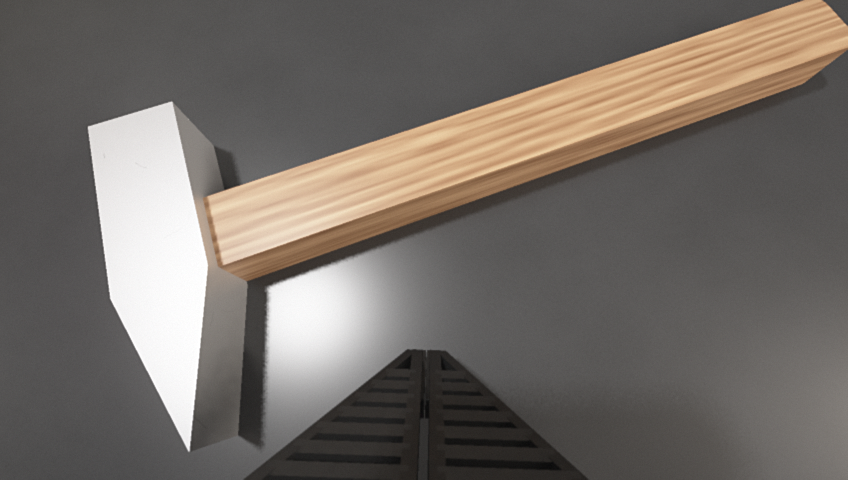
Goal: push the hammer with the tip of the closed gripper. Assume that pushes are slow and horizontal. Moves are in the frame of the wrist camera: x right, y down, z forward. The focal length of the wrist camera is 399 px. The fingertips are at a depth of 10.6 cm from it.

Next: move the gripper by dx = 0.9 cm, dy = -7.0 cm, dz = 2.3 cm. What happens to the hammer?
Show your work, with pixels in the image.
The push goes from (426, 358) to (452, 121).
In the image, it goes mostly up.
The center of mass is at (230, 226).
The push's line passes right of the center of mass.
Pushing up, right of the center of mass, turns it counterclockwise.
Answer: It slides, and turns counterclockwise by about 20° (seen from above).
